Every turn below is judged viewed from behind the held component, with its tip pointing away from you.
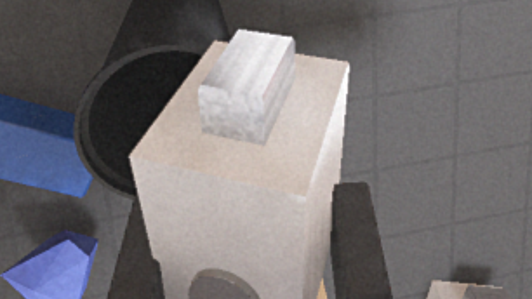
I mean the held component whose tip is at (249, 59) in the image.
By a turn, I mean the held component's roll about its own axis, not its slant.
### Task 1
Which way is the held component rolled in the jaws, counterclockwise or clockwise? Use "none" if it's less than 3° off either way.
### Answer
Counterclockwise
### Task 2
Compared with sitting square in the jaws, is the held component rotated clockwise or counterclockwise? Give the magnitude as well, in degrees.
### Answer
19° counterclockwise
